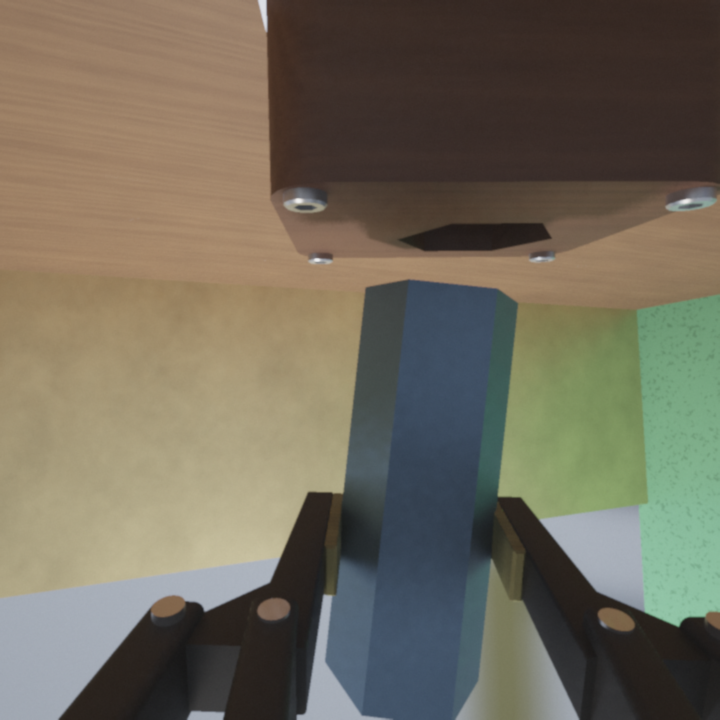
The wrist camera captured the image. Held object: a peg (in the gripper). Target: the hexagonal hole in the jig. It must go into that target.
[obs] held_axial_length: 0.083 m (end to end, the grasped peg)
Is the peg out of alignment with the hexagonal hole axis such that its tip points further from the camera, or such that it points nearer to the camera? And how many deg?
further, 5°
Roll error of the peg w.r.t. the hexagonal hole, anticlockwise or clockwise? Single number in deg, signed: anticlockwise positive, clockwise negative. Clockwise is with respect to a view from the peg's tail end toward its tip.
4
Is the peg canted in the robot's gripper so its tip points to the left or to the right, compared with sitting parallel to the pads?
right
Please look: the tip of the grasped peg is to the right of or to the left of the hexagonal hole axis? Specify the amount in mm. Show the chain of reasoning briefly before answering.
Tip at [441, 295], hexagonal hole at [475, 239]
Gap along the axis ≈ 12.0 mm
Pushed straight in, it lands at [441, 239]
Its miss has a component of 33.8 px to the left
Scale that way ≈ 4.67 px/mm
Offset = 33.8 / 4.67 = 7.2 mm
Answer: left, 7.2 mm
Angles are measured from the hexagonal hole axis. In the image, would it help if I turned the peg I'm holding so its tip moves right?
No
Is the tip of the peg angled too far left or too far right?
Too far right
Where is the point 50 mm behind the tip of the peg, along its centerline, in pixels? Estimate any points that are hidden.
[417, 520]
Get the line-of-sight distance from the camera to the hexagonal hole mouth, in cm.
11.0 cm
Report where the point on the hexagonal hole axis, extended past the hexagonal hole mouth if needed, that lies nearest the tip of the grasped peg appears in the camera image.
[475, 294]
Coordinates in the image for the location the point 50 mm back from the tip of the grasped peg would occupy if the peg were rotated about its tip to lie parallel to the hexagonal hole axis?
[442, 517]
